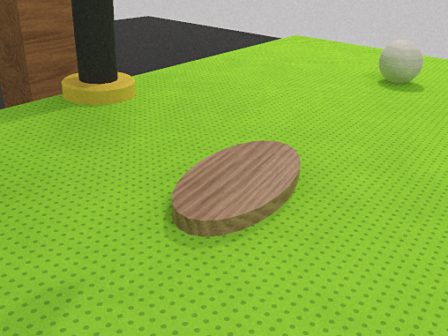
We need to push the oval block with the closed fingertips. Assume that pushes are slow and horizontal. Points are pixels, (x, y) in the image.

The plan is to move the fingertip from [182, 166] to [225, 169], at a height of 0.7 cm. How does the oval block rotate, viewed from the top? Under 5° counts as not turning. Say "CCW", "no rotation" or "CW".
CW
